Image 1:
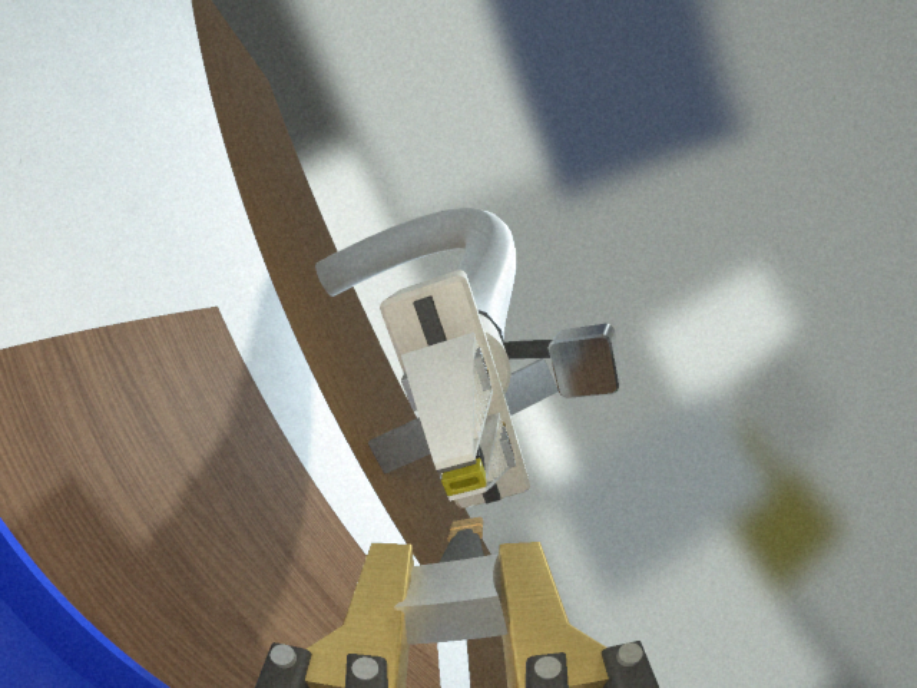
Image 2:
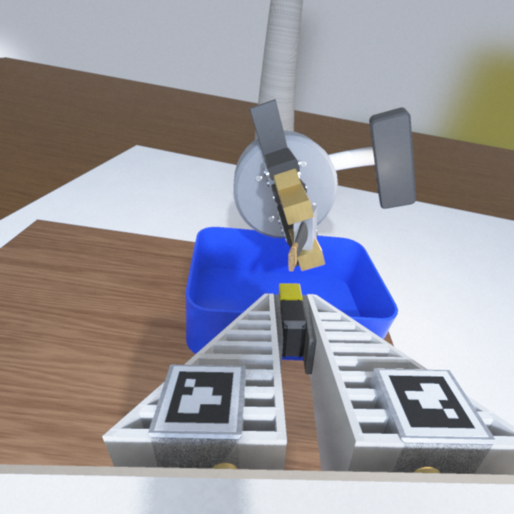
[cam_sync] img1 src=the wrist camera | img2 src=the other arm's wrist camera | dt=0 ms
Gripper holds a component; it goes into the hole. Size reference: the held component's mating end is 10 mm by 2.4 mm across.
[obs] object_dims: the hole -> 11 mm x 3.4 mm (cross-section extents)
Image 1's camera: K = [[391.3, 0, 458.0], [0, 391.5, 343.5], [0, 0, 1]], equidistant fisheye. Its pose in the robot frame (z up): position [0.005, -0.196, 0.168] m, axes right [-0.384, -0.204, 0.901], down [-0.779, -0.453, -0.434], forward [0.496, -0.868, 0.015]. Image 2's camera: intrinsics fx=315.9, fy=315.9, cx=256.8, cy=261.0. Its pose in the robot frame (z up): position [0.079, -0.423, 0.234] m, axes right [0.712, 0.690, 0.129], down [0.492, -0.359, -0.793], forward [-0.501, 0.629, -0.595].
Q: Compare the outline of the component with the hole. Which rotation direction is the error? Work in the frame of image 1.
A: Clockwise
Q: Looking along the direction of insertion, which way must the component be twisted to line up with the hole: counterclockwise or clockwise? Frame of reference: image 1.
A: counterclockwise
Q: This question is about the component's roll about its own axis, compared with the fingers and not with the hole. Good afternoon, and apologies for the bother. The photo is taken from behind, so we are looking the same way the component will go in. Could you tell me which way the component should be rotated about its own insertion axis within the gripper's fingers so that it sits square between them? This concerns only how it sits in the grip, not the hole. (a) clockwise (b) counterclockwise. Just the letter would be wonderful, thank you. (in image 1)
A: a
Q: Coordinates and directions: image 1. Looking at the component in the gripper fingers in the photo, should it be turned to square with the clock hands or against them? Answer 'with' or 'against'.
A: with
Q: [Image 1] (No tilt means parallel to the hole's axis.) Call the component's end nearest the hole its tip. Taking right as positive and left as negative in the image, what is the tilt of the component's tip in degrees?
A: 4°
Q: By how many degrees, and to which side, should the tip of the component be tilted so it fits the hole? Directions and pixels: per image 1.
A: 4° to the left
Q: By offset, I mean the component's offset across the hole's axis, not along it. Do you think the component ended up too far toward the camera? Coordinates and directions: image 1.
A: Yes
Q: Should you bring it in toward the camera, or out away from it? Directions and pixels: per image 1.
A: Out away from it
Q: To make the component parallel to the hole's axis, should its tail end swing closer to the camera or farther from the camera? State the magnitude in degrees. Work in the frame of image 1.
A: farther, 16°
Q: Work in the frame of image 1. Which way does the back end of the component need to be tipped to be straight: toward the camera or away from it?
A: The back end needs to be tipped away from the camera.
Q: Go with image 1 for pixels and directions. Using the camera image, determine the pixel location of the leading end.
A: (467, 522)
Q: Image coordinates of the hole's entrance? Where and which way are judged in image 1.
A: (464, 484)
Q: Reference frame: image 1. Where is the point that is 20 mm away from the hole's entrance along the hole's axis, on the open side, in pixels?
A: (464, 517)
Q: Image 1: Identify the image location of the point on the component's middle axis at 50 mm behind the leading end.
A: (451, 619)
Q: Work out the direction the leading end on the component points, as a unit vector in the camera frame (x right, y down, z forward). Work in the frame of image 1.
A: [0.08, 0.03, 1.00]
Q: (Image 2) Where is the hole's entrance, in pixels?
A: (288, 299)
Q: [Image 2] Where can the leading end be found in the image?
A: (290, 262)
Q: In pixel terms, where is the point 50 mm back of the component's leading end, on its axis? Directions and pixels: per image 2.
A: (307, 222)
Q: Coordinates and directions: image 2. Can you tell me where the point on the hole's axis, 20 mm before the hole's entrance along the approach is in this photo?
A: (285, 273)
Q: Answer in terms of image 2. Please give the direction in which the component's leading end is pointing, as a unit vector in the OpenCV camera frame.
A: [-0.29, 0.48, -0.83]
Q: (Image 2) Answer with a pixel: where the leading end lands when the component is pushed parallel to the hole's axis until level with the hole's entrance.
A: (296, 295)
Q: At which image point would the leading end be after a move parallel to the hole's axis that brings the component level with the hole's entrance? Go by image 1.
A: (466, 476)
